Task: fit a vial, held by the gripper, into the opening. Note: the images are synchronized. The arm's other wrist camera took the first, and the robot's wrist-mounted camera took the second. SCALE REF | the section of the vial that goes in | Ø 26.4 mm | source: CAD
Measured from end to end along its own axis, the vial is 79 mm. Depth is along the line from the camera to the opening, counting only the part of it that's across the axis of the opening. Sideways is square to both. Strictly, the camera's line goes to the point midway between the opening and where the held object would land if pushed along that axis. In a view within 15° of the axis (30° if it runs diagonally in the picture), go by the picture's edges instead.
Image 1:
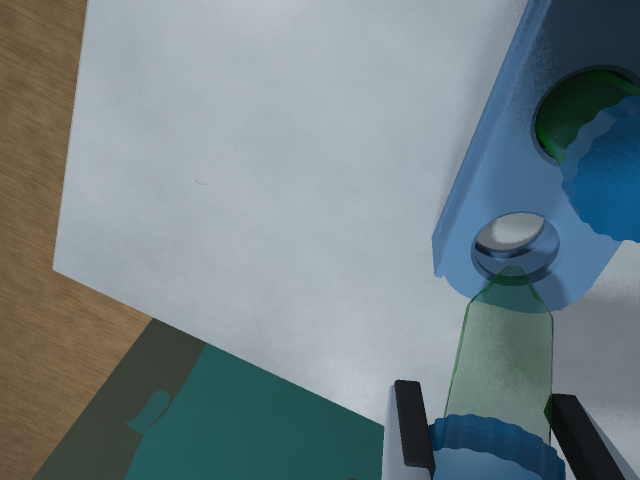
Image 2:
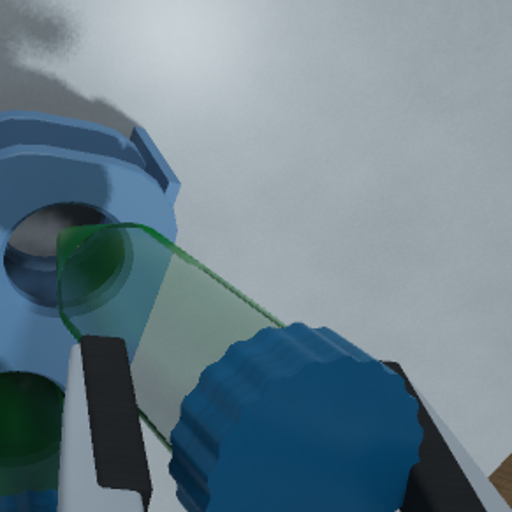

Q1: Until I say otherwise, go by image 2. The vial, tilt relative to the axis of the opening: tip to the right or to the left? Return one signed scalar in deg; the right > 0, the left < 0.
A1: -15

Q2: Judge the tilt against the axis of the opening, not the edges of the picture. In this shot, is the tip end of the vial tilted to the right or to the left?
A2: It's tilted to the left.

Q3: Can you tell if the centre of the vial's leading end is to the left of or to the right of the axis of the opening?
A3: Right

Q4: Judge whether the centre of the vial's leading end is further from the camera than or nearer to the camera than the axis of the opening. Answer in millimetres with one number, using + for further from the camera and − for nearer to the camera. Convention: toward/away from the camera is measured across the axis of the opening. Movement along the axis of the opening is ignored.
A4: -7

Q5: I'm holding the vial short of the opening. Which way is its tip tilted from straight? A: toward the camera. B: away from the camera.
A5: B
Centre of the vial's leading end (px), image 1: (513,271)
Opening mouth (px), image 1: (517,250)
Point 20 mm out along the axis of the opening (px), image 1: (529,283)
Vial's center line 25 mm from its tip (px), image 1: (507,322)
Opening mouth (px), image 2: (65,261)
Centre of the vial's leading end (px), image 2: (69,240)
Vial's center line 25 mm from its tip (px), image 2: (121,289)
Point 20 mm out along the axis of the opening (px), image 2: (83,316)
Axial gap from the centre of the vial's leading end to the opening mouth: 2 mm
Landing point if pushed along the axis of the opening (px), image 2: (67,234)
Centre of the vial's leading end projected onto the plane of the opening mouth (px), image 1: (512,267)

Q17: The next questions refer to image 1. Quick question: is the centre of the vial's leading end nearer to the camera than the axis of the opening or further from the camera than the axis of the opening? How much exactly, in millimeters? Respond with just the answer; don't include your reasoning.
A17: Further, 7 mm

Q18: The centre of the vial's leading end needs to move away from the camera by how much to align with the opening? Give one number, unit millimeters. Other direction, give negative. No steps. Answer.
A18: -7

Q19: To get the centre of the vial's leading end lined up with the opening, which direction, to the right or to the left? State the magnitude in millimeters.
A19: Right, 3 mm
